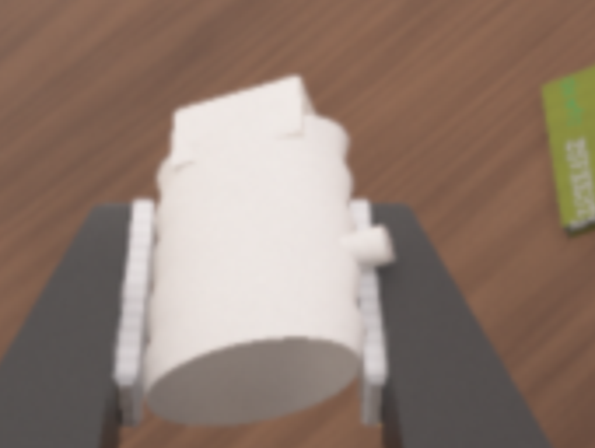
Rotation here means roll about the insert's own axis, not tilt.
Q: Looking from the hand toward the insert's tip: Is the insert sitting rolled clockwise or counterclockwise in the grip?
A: Counterclockwise
